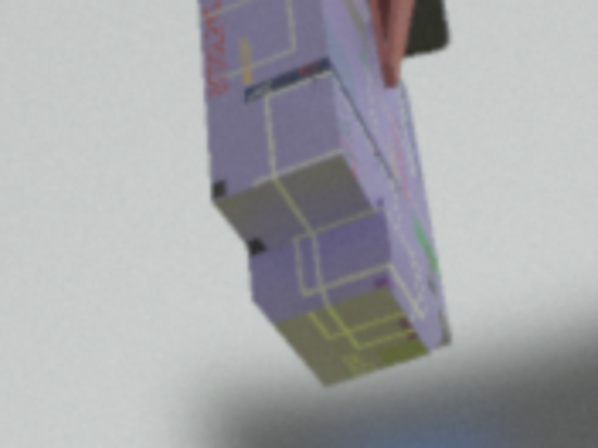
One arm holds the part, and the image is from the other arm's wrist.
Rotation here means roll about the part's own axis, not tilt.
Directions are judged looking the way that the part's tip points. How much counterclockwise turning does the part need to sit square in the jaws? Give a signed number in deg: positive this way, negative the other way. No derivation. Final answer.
12
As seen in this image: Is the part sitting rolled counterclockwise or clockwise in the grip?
Counterclockwise
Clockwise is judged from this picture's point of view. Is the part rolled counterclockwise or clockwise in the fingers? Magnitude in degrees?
12° counterclockwise
